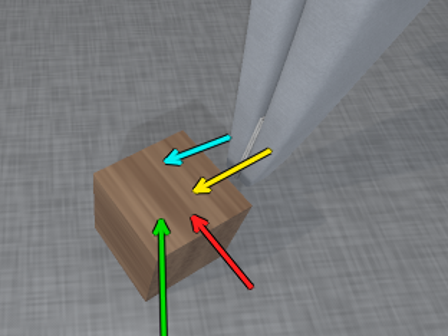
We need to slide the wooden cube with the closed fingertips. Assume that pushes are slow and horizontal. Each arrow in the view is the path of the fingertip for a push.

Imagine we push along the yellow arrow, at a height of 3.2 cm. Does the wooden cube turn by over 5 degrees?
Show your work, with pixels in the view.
The push goes from (269, 151) to (195, 190).
In the view, it goes mostly left.
The center of mass is at (163, 217). Projected to the push's height, it's at (166, 206).
The push's line passes through the center of mass.
Pushing left, through the center of mass, slides it with almost no turn.
Answer: No.
